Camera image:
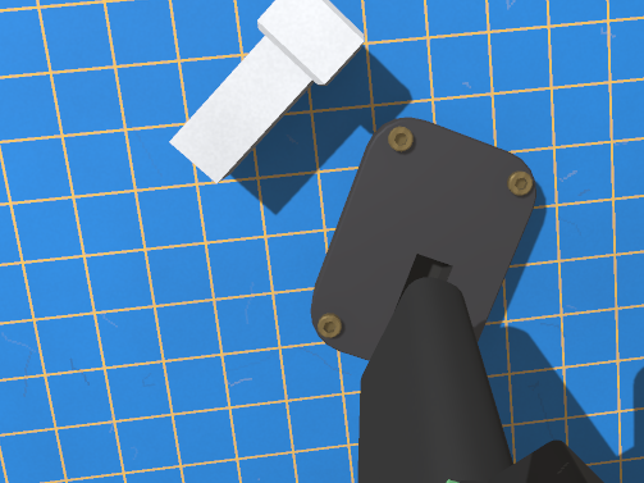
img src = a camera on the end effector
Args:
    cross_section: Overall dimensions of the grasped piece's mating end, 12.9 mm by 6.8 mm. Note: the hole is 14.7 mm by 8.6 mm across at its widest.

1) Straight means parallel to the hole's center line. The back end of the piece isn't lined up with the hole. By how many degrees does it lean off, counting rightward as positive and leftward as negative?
-6.8°
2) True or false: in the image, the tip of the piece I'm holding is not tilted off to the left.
True
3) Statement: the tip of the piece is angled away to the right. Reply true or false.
true
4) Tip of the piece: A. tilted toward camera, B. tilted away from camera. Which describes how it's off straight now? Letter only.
A
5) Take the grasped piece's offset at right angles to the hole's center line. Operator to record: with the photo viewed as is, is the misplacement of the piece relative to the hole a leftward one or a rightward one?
Leftward
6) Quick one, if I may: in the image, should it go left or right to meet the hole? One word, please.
right
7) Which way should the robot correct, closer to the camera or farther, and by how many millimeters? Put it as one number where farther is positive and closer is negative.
+3 mm
